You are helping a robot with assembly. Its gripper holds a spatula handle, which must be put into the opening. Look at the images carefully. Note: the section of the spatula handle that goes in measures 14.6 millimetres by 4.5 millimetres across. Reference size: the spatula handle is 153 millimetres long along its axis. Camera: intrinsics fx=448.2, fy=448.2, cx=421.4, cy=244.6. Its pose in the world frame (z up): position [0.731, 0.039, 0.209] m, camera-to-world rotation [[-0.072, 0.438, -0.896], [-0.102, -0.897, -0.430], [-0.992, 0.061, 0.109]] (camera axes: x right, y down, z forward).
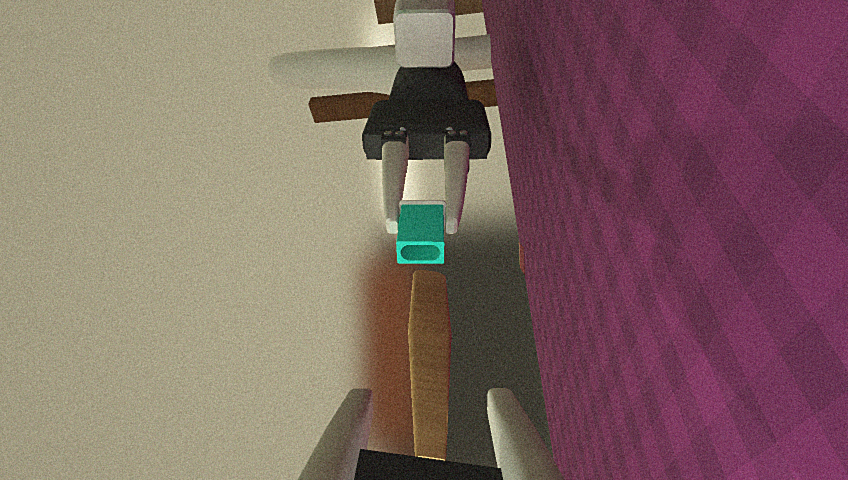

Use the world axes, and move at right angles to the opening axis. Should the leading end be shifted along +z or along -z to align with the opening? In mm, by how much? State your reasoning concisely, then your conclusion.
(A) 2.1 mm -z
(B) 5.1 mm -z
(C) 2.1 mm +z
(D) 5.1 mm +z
Move right ≈ -4.7 mm, along [-0.05, -0.14, -0.99]
Move to the far side ≈ 2.9 mm, along [-0.15, -0.98, 0.14]
z: -4.7 × -0.99 + 2.9 × 0.14 = 5.1 mm
So: D
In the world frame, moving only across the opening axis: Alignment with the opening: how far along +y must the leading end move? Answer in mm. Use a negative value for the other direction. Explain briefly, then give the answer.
Move right ≈ -4.7 mm, along [-0.05, -0.14, -0.99]
Move to the far side ≈ 2.9 mm, along [-0.15, -0.98, 0.14]
y: -4.7 × -0.14 + 2.9 × -0.98 = -2.2 mm
So: -2.2
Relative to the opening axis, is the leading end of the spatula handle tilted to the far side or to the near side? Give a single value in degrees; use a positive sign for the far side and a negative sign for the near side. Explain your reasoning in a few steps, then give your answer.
If it were straight, the spatula handle would be seen about 39° from end-on
It's seen about 20° from end-on
Its tail end leans 39 - 20 = 19° to the near side, so its leading end points to the far side
So: 19
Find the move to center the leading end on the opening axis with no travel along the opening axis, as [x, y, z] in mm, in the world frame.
[-0.2, -2.2, 5.0]
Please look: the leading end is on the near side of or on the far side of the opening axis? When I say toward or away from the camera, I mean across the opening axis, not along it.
Near side
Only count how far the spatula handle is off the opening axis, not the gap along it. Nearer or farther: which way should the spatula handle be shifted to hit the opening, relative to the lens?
Farther
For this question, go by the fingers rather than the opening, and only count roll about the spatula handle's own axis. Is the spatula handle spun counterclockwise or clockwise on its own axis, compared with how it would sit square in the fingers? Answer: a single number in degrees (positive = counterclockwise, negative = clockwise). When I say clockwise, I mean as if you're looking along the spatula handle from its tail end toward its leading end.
-9
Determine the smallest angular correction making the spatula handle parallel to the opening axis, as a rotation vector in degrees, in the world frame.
[-1, -3, -18]
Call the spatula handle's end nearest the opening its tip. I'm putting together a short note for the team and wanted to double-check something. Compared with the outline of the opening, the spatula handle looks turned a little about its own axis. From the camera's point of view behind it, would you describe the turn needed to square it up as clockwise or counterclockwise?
Counterclockwise
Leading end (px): [429, 273]
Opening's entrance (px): [420, 252]
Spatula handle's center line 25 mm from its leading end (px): [429, 295]
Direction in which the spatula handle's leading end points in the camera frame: [0.01, -0.29, 0.96]
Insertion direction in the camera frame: [0.03, -0.57, 0.82]
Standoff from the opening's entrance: 19.8 mm
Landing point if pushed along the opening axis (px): [430, 248]
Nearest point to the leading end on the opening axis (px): [418, 278]
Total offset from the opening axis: 5.5 mm
